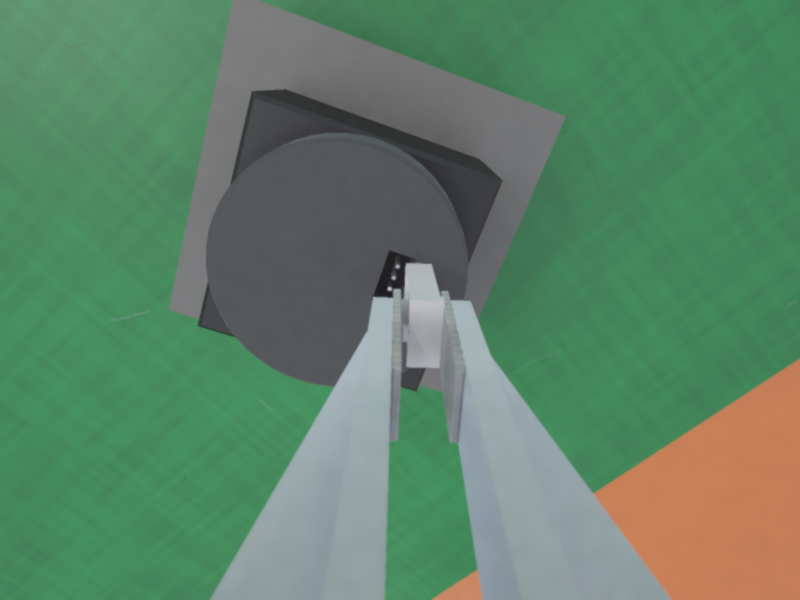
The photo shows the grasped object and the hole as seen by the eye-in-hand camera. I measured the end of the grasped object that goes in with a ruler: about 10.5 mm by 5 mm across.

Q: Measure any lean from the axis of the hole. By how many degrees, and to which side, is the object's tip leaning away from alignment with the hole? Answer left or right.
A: 2 degrees, left
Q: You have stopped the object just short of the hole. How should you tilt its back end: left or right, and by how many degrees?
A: Left, 2°
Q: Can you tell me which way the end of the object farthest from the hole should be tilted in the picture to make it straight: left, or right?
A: Left
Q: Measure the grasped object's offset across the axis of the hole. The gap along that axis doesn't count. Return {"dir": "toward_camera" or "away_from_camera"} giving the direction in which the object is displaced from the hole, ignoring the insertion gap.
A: {"dir": "away_from_camera"}
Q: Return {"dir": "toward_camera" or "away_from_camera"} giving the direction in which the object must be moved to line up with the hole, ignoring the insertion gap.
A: {"dir": "toward_camera"}
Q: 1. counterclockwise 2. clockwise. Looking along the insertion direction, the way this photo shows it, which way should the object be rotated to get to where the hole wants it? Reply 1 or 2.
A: 2
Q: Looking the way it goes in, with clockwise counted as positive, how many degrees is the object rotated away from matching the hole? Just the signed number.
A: -17
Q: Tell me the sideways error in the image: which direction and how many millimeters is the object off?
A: Right, 4.6 mm
